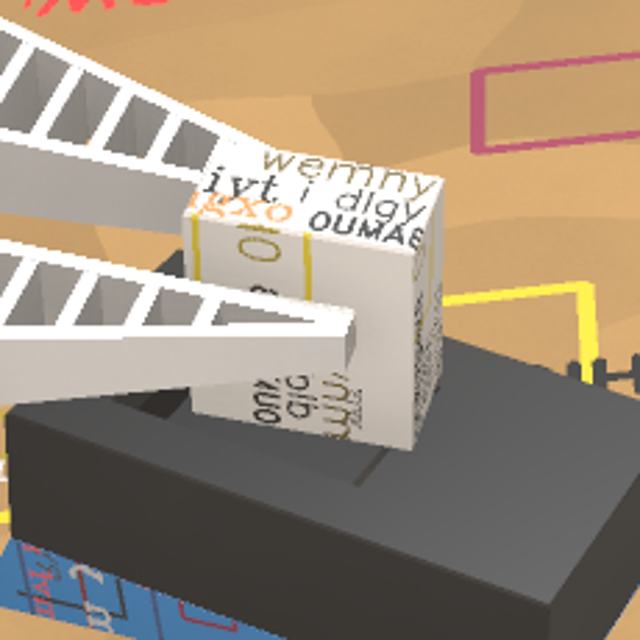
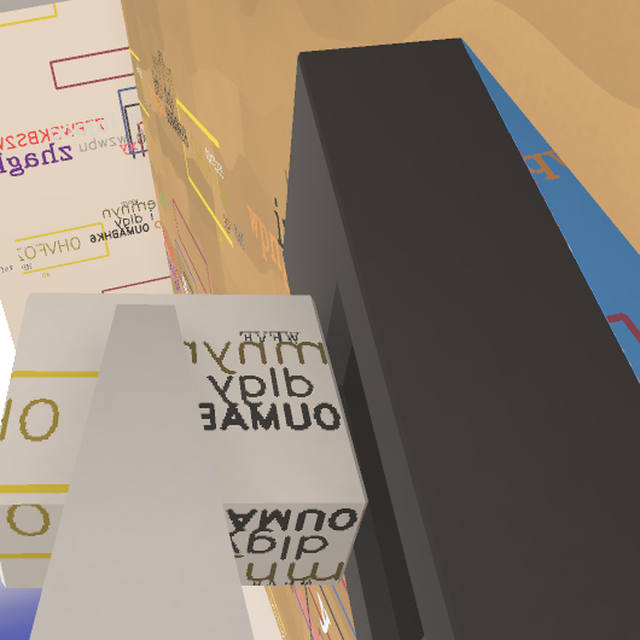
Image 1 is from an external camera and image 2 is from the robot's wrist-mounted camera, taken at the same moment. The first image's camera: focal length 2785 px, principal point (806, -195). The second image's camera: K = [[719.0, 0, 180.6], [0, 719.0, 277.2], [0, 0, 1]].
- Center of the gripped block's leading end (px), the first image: (318, 393)
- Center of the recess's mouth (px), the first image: (277, 393)
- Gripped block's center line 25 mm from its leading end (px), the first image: (315, 223)
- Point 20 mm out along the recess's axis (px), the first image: (278, 246)
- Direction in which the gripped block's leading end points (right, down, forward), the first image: [-0.08, 0.83, 0.55]
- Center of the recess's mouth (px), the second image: (359, 478)
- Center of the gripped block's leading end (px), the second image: (326, 427)
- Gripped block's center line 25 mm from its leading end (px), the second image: (59, 427)
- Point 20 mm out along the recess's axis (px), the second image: (137, 496)
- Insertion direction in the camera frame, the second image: [1.00, -0.09, -0.01]
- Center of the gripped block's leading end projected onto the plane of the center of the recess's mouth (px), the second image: (347, 426)
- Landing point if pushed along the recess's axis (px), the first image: (318, 407)
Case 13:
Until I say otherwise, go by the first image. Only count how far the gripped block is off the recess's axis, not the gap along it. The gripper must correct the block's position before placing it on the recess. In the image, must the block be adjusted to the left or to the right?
To the left
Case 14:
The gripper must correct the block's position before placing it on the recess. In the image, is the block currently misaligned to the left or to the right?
To the right
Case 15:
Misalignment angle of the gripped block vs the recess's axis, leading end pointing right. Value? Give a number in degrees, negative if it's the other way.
1
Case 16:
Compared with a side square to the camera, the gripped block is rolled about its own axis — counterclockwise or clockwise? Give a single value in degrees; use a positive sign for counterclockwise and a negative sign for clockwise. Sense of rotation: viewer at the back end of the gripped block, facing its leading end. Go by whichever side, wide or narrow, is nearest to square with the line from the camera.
-18
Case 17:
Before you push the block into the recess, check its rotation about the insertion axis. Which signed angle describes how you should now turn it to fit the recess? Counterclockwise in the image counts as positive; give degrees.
-13°
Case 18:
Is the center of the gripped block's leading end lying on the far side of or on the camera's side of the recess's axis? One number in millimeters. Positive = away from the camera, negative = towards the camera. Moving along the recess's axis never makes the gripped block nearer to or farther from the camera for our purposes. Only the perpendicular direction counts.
-2.6
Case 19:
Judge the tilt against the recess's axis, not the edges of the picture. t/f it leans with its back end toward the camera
true
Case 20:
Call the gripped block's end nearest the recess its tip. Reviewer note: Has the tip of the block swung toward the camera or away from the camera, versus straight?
The tip has swung 6° away from the camera.
